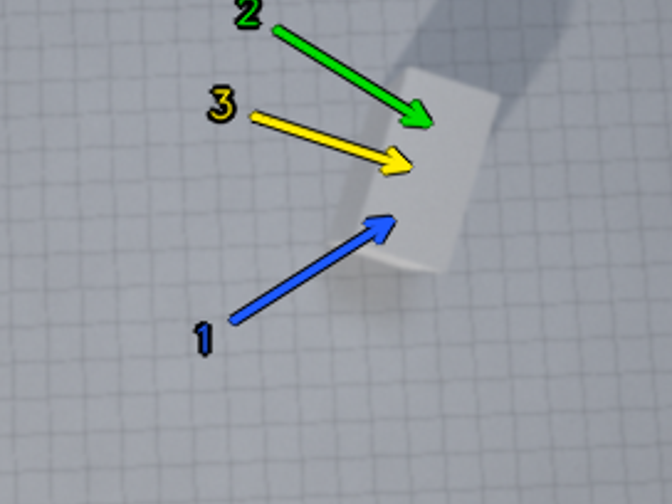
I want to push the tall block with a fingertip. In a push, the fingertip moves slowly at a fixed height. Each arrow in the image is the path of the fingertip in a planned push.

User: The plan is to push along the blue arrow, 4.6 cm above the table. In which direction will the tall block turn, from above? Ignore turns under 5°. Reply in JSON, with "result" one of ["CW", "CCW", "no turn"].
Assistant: {"result": "CCW"}
